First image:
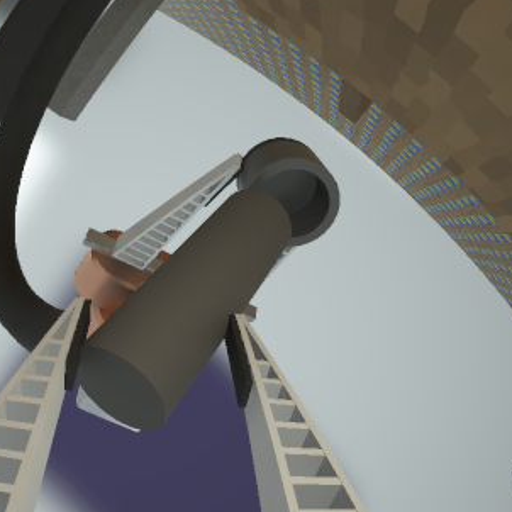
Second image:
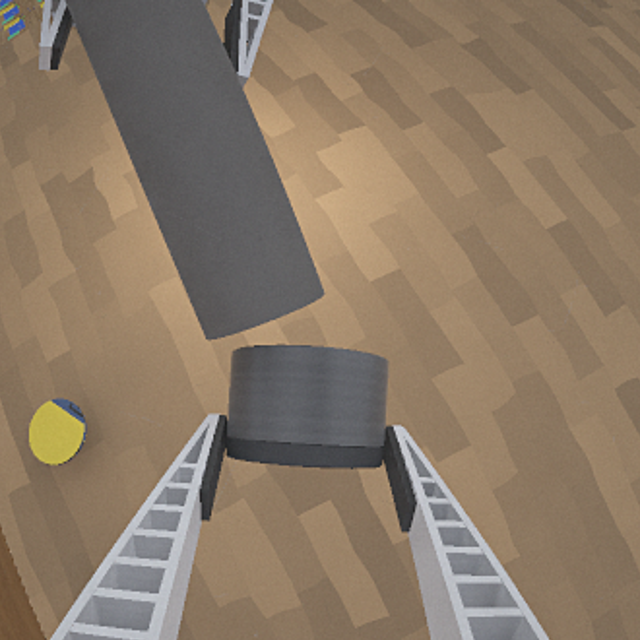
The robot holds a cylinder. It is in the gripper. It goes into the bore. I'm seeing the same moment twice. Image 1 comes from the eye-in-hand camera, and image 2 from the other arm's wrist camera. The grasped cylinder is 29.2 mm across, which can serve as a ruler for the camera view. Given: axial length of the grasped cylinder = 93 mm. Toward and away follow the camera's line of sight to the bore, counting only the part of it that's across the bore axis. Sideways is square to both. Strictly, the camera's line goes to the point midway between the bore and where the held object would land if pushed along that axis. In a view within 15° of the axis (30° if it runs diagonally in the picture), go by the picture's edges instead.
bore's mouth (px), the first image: (293, 204)
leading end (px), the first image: (255, 223)
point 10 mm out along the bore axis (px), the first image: (299, 216)
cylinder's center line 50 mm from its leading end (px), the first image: (196, 296)
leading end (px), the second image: (265, 314)
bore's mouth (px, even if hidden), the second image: (310, 356)
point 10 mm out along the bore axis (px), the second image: (312, 317)
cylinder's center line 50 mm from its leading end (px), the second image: (184, 118)
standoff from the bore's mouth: 7 mm
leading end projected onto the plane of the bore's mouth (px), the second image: (263, 346)
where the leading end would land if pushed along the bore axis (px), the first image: (252, 215)
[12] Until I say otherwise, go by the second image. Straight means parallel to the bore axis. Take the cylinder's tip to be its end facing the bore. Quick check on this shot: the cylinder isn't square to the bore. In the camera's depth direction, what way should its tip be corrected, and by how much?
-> Toward the camera, 19.2°
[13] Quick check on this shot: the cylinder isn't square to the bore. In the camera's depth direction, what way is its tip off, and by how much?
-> Away from the camera, 19.2°
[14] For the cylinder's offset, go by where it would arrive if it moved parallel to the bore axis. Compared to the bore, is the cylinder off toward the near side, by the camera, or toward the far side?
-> Toward the near side, 13 mm.
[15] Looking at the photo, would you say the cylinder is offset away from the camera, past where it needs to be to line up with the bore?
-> No
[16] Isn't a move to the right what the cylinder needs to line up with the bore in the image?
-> Yes
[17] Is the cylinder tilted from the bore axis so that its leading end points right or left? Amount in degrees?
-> right, 23.8°
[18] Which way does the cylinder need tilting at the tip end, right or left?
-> Left
